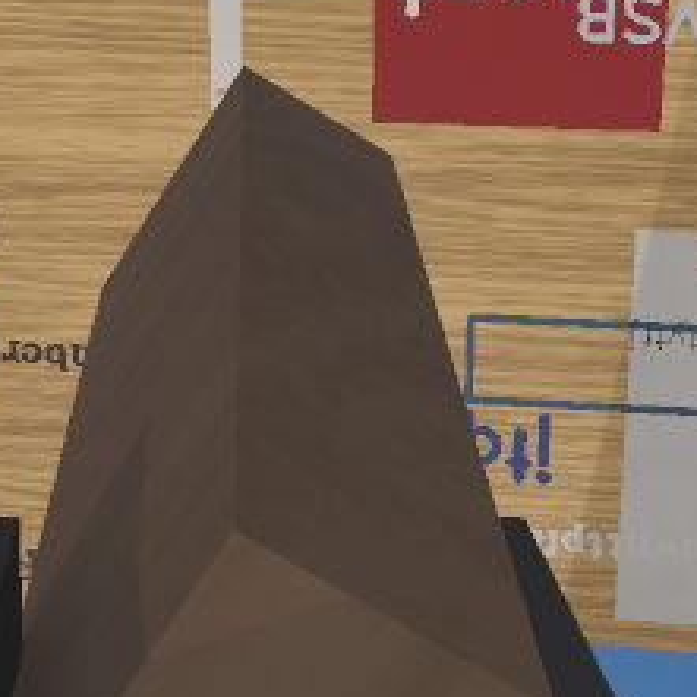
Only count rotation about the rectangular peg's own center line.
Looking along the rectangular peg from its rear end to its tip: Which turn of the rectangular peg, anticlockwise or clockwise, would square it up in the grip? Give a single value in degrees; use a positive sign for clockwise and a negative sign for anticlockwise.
-31

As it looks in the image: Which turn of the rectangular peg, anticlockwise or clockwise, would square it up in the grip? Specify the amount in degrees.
31° anticlockwise
